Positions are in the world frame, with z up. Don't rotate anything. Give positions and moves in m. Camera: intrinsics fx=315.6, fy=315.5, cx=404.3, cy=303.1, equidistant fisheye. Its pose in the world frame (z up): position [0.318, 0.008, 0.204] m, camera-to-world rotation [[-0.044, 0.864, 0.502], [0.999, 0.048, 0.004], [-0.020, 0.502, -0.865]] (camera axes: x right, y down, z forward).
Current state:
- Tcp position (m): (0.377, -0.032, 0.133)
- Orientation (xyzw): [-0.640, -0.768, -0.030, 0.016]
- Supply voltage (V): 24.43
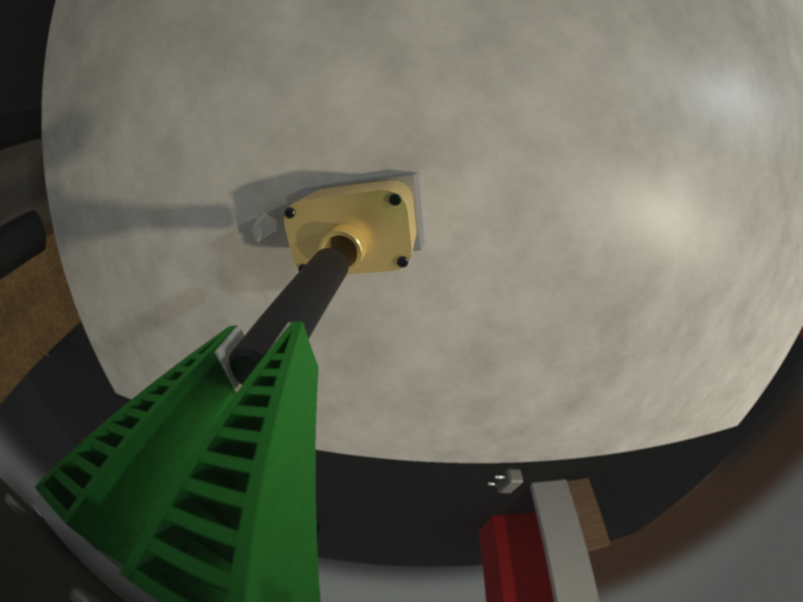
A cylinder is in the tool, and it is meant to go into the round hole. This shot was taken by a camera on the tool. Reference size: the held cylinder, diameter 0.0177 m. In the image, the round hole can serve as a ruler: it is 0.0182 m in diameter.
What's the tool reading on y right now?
-0.032

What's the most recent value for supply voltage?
24.43 V

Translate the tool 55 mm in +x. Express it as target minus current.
(0.055, 0.000, 0.000)
